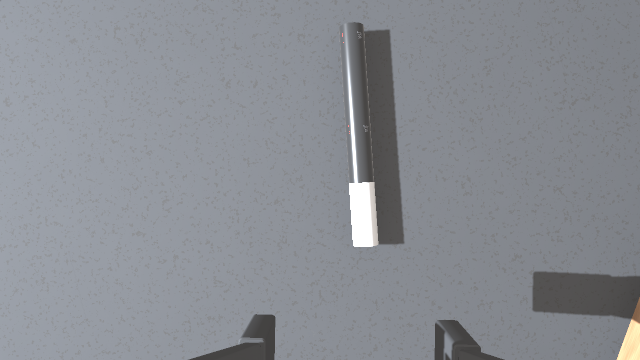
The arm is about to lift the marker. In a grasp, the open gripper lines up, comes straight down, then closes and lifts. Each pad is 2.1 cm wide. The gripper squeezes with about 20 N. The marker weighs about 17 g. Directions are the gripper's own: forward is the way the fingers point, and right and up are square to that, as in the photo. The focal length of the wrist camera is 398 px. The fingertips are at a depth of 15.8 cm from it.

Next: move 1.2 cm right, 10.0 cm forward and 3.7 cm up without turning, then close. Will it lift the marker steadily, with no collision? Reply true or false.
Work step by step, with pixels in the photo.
Open fingertips: (317, 224) and (414, 226)
Their height above the table: 0.6 cm
Way in: clear.
The fingers overlap it by 1.0 cm from their tips.
Width at the pads: 1.7 cm
Once gripped, the pads press on it head-on.
Weight: about 17 g
Center of mass: (358, 136), 5.8 cm horizontally from the middle of where it's gripped
The pads can hold that.
Answer: true

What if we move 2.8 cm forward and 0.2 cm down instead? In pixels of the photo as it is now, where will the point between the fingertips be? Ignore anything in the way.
(350, 325)

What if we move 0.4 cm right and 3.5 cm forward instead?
(359, 316)
